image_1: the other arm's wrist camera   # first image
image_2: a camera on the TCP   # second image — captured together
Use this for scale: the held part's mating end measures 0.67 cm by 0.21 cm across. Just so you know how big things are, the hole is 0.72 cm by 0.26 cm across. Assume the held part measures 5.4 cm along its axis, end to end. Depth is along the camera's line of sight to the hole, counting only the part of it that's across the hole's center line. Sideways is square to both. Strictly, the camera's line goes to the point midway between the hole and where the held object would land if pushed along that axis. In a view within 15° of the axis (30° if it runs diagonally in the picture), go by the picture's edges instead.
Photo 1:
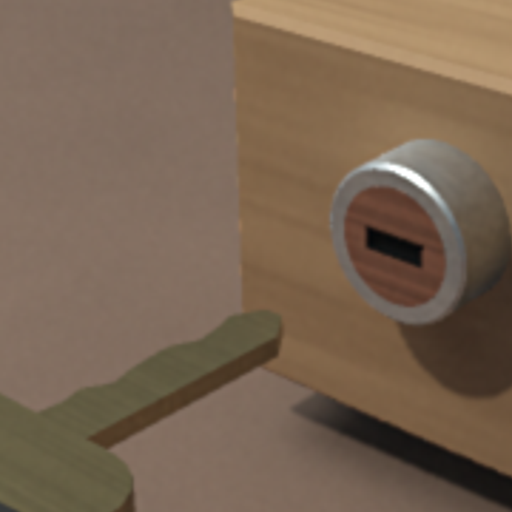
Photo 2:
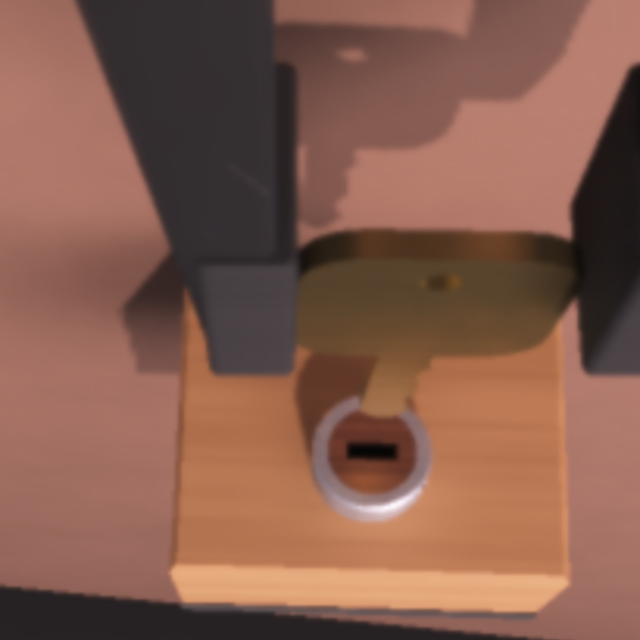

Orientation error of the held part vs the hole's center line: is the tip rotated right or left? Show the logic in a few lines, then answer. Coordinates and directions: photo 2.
Tip at [382, 409]
50 mm back along its center line: [444, 260]
If it were straight, that would be at [418, 263]
The difference has a component of 24.7 px right
At about 10.53 px/mm, that's 24.7 / 10.53 = 2.3 mm
Its rear end leans asin(2.3 / 50) = 3° that way, so its tip points left
So: Left
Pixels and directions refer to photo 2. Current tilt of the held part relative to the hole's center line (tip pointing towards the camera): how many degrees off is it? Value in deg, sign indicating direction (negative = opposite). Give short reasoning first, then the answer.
If it were straight, the held part would be seen about 17° from end-on
It's seen about 18° from end-on
Its rear end leans 18 - 17 = 1° away from the camera, so its tip points towards the camera
So: 1
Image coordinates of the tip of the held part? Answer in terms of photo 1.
[274, 322]
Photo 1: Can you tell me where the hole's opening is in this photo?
[394, 246]
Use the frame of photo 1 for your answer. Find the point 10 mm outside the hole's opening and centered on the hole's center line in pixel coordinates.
[328, 283]
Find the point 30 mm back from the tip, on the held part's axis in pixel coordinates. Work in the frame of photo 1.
[18, 457]
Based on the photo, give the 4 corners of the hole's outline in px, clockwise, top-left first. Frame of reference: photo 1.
[365, 224], [423, 245], [423, 269], [365, 247]
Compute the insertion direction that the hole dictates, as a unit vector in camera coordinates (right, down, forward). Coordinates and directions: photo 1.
[0.67, -0.36, 0.65]
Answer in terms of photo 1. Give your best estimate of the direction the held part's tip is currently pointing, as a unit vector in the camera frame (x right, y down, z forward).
[0.71, -0.36, 0.61]
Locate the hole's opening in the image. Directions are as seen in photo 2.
[372, 451]
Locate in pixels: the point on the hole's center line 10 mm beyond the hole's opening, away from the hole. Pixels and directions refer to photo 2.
[376, 432]
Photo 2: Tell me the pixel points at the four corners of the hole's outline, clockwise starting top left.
[346, 441], [397, 443], [397, 460], [346, 459]
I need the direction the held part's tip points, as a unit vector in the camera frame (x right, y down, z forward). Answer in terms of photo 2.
[-0.05, 0.29, 0.95]
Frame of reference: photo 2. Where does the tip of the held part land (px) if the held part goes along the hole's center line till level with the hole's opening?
[374, 443]
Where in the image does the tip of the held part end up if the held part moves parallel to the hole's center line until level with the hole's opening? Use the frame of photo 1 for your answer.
[391, 255]
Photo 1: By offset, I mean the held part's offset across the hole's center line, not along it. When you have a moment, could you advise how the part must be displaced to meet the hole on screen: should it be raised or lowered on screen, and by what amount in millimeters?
Raised, 0.7 mm
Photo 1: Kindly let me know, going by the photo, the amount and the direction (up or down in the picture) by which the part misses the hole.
Down, 0.7 mm
